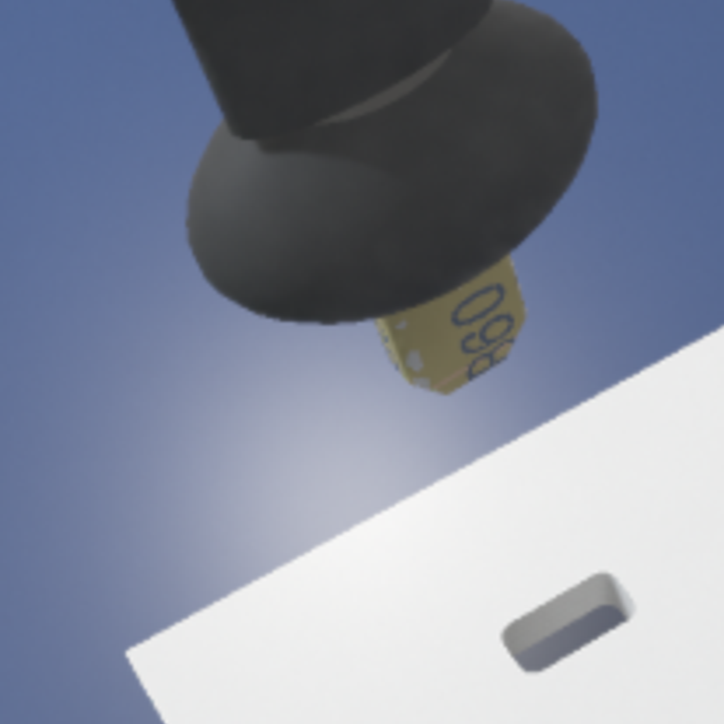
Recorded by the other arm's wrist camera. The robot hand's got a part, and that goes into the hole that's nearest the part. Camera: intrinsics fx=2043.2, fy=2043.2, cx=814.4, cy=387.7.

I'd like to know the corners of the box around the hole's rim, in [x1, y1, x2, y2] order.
[494, 565, 642, 680]
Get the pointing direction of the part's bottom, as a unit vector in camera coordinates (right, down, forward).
[0.04, 0.53, 0.85]
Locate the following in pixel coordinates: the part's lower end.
[468, 366]
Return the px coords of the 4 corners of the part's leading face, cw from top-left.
[428, 376], [492, 336], [509, 357], [444, 397]
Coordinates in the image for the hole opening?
[568, 622]
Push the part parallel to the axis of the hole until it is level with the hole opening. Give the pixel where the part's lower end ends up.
[508, 580]
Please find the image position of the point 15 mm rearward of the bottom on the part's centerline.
[409, 192]
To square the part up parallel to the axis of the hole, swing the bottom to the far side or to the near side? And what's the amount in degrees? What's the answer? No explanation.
2° to the near side
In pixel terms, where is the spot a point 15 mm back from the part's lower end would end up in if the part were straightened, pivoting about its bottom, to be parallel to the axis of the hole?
[434, 181]
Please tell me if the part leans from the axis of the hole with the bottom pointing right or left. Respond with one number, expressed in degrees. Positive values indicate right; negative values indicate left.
+5
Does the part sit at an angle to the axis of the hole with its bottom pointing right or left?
right
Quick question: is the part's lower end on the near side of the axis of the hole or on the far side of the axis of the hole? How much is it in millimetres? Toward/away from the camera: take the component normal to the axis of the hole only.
3.6 mm to the far side
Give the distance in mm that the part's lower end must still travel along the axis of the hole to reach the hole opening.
22.9 mm
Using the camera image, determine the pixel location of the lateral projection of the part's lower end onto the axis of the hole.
[538, 413]
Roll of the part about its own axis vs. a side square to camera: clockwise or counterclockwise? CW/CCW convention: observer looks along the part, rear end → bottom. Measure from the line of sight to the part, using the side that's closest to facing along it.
counterclockwise
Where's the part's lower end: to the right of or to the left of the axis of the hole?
left
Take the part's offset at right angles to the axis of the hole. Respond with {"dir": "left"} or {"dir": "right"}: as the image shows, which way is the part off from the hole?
{"dir": "left"}
